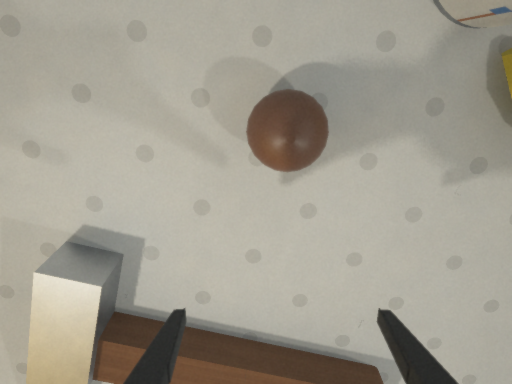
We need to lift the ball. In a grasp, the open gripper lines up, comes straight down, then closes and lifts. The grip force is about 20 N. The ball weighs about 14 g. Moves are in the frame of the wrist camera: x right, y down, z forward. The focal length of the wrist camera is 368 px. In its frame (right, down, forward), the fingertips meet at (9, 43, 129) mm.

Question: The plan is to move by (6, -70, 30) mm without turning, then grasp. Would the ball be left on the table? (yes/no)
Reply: no

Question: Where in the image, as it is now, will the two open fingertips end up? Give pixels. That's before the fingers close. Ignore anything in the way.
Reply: (213, 129) and (368, 130)

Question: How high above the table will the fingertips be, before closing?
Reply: 20 mm

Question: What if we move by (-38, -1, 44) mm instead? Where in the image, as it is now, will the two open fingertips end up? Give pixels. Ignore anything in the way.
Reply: (123, 280) and (266, 281)

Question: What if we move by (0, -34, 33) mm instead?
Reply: (200, 211) and (352, 212)

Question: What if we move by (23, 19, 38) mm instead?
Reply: (252, 329) and (399, 329)

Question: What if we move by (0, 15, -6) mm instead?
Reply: (182, 364) and (383, 364)

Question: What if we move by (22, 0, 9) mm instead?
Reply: (250, 307) and (429, 308)

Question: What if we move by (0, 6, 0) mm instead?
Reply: (186, 331) and (377, 332)
